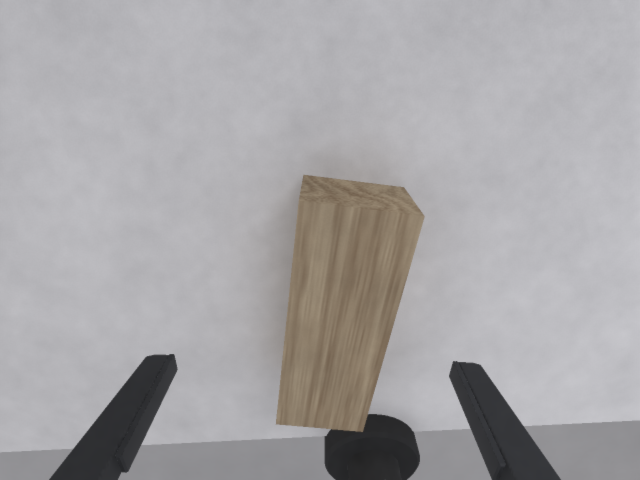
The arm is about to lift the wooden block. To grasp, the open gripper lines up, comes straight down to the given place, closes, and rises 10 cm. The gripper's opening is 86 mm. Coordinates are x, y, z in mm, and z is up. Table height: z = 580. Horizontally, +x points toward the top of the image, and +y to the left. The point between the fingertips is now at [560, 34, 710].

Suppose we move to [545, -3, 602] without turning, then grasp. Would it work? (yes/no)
no

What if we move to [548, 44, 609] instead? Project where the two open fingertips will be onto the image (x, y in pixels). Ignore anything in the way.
[228, 246] and [372, 250]

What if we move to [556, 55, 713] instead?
[105, 378] and [383, 385]

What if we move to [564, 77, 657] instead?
[123, 263] and [315, 268]
